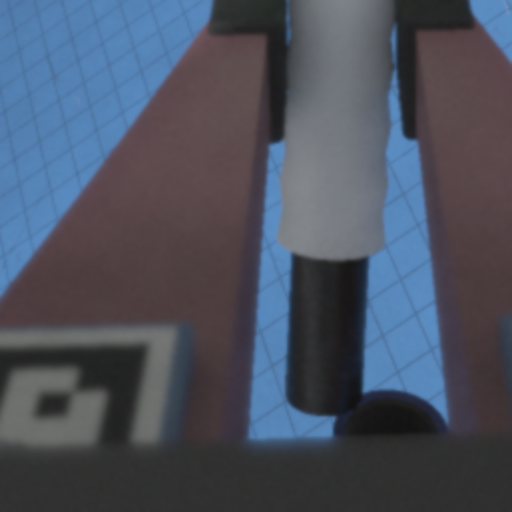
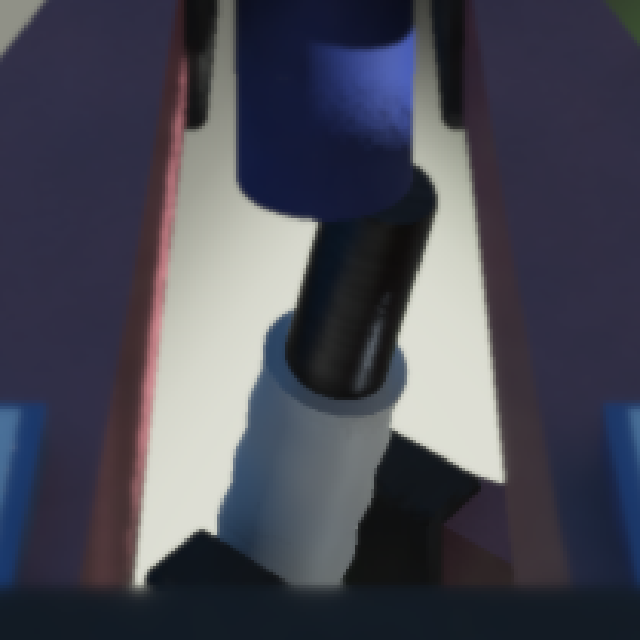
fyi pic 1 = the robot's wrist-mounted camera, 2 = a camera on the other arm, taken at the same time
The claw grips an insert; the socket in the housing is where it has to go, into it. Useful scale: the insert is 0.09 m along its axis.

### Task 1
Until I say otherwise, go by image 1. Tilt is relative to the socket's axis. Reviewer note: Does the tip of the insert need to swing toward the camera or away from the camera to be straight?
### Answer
The tip needs to swing 17° away from the camera.
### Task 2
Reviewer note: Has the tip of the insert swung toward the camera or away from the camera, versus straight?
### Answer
The tip has swung 17° toward the camera.
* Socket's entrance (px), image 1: [391, 433]
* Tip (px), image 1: [323, 397]
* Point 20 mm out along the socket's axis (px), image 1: [404, 288]
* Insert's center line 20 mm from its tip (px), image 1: [332, 221]
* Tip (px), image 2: [385, 186]
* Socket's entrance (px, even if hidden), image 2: [324, 175]
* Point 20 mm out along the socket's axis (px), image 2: [324, 412]
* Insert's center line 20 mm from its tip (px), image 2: [331, 375]
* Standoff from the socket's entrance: 4.3 mm
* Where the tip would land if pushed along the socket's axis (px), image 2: [386, 135]
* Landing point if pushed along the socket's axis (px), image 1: [321, 428]
